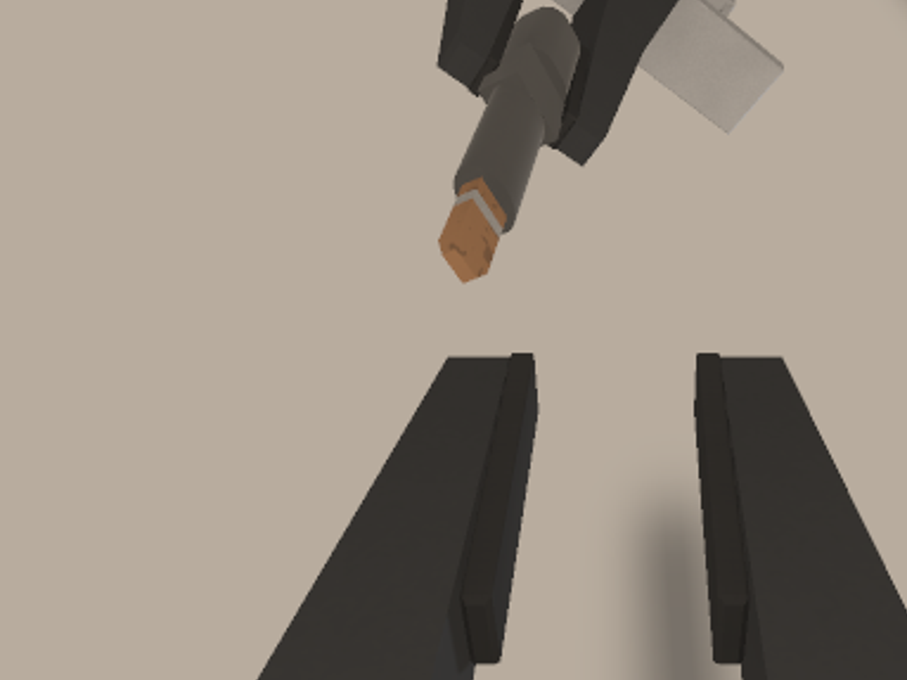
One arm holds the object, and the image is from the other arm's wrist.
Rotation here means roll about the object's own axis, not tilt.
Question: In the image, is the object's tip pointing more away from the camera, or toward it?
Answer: toward
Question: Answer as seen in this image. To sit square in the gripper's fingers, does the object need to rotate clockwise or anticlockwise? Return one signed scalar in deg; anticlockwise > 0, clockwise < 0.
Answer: 27
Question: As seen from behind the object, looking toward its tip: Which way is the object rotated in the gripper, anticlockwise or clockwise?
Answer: anticlockwise
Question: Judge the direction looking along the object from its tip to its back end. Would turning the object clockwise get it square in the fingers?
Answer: no
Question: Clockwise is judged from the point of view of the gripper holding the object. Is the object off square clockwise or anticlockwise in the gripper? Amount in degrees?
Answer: 27° anticlockwise
